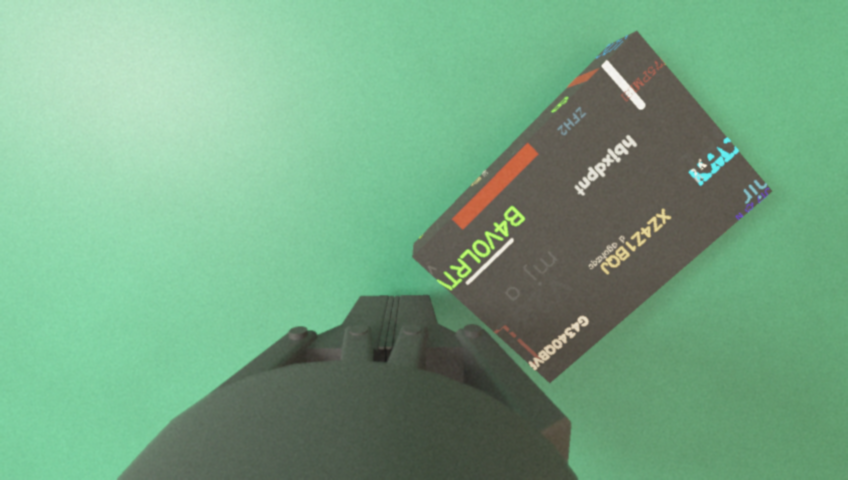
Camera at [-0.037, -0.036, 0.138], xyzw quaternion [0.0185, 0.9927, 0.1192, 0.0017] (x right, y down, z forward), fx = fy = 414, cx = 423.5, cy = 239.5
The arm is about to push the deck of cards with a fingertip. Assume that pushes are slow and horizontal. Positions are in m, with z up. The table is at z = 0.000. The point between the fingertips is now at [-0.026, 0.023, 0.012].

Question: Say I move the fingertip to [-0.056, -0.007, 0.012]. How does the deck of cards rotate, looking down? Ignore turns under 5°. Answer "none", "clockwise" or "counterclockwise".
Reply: clockwise

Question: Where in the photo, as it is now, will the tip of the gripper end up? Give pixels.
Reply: [487, 233]

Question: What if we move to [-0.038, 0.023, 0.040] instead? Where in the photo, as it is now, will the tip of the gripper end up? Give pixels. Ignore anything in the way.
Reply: [433, 370]
